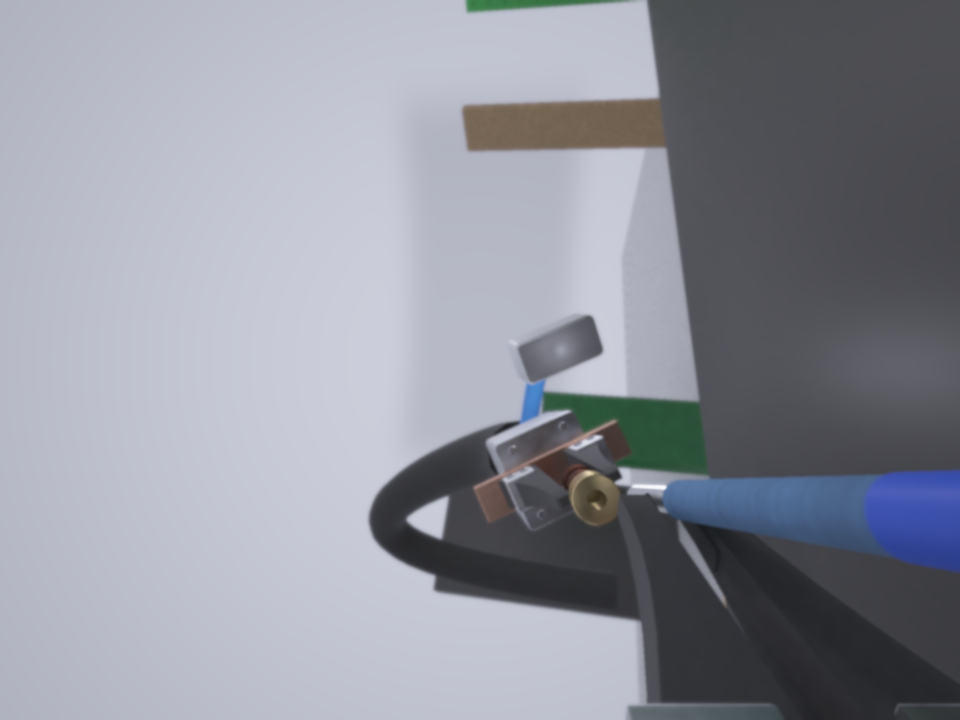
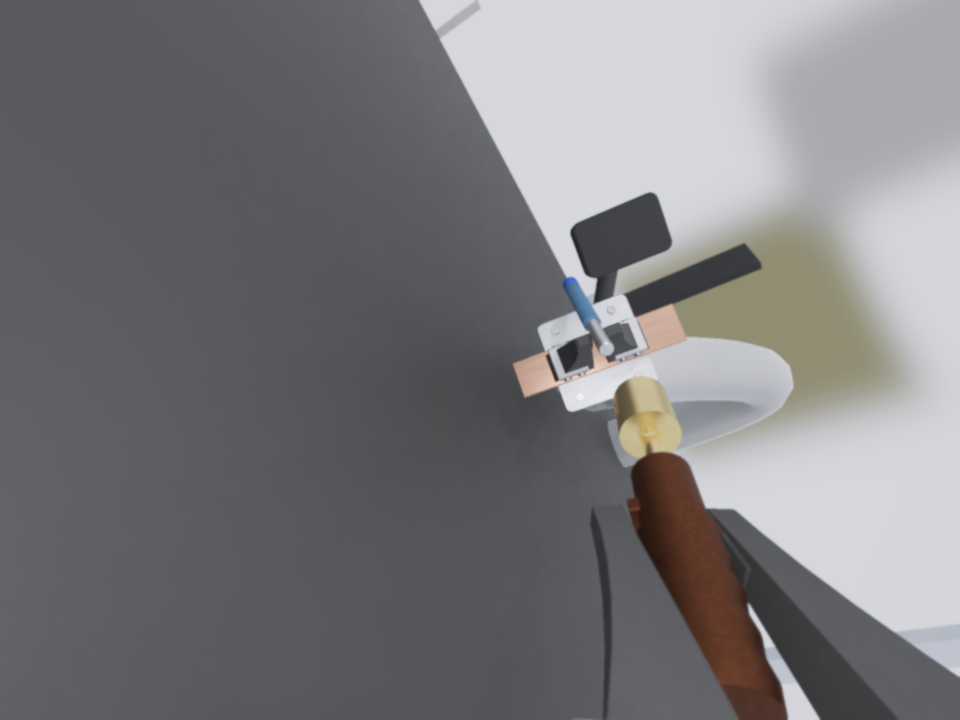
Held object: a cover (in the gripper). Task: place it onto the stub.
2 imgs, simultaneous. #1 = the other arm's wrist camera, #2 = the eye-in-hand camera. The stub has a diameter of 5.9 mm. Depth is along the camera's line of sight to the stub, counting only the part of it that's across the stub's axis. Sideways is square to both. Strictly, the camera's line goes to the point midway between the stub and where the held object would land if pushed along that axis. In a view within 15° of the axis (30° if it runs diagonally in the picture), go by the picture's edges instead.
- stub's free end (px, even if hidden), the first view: (637, 496)
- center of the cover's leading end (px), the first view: (596, 499)
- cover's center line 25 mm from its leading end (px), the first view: (589, 492)
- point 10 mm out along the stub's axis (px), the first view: (625, 495)
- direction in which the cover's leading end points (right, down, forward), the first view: [-0.14, -0.19, -0.97]
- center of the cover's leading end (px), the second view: (639, 398)
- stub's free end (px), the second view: (606, 349)
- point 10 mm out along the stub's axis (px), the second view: (612, 361)
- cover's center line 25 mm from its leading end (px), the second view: (652, 445)
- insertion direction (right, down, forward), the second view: [0.02, -0.45, 0.89]
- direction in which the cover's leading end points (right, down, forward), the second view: [0.18, -0.43, 0.89]
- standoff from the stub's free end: 34.6 mm
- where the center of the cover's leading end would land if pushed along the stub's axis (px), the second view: (612, 351)
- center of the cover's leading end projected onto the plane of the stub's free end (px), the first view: (630, 503)

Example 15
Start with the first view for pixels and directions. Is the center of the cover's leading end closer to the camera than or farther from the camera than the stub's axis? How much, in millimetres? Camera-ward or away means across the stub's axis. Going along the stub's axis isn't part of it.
1.9 mm closer

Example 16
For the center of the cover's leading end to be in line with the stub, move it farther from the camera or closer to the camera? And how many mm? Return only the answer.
1.9 mm farther

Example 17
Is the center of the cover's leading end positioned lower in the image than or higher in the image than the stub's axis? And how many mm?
1.9 mm lower

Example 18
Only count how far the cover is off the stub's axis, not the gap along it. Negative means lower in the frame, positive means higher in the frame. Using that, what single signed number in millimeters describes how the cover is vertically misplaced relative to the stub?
-1.9 mm

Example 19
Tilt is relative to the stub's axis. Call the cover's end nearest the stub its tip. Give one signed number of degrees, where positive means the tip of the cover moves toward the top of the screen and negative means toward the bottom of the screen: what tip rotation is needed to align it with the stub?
5

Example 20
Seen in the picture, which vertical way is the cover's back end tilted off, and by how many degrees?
Up, 5°

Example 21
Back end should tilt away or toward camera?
toward

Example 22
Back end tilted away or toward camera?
away
